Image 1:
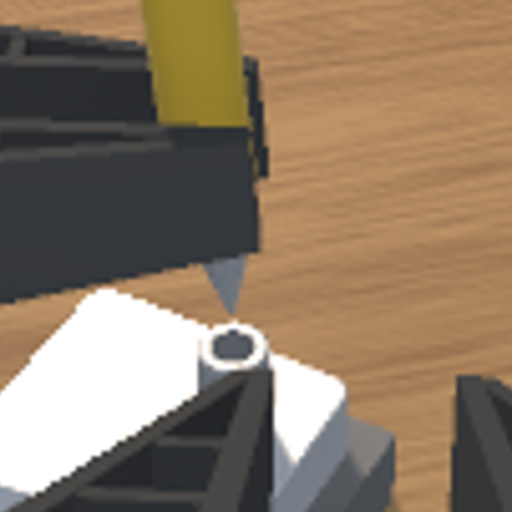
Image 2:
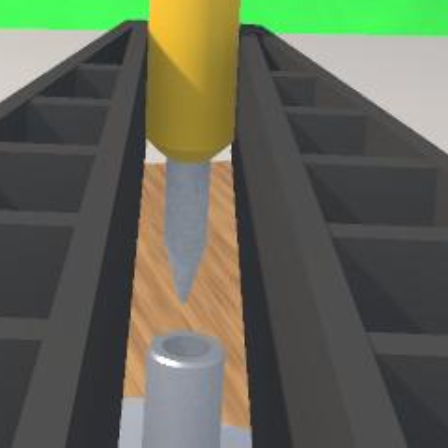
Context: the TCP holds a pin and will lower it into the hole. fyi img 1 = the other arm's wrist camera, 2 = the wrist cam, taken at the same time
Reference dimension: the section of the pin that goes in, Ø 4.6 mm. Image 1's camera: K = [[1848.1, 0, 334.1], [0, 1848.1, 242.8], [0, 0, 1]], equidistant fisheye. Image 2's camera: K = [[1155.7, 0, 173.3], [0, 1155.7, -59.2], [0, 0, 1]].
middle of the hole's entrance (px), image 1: (232, 346)
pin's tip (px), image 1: (231, 311)
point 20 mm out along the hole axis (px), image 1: (226, 214)
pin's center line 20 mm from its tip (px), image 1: (211, 173)
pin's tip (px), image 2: (182, 302)
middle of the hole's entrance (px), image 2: (186, 346)
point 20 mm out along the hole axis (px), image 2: (196, 165)
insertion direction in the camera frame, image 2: [-0.05, 0.99, 0.10]
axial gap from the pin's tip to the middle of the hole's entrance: 4.9 mm
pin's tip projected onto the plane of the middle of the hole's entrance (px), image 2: (180, 345)
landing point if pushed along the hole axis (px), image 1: (233, 342)
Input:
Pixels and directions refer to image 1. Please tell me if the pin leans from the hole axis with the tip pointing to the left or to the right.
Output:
right
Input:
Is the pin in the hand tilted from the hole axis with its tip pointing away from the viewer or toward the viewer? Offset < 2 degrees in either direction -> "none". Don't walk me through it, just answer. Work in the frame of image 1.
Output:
none
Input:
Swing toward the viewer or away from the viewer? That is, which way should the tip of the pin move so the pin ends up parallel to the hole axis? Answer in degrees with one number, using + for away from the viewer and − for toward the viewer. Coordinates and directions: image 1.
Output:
1
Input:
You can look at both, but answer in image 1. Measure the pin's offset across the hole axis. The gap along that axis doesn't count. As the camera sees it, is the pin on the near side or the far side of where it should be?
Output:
the far side
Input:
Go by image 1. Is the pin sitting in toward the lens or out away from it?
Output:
out
